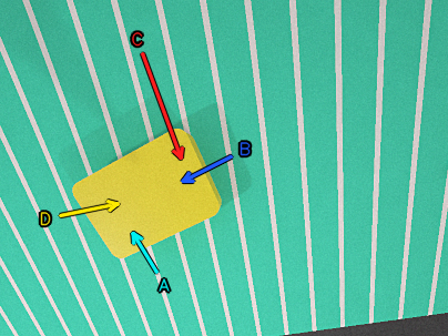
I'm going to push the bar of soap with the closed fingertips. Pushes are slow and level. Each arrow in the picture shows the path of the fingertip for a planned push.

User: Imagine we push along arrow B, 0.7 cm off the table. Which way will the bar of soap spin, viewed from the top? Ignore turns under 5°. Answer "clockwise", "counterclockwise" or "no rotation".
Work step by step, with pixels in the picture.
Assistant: The push goes from (231, 156) to (183, 181).
In the picture, it goes mostly left.
The center of mass is at (152, 197).
The push's line passes through the center of mass.
Pushing left, through the center of mass, slides it with almost no turn.
Answer: no rotation
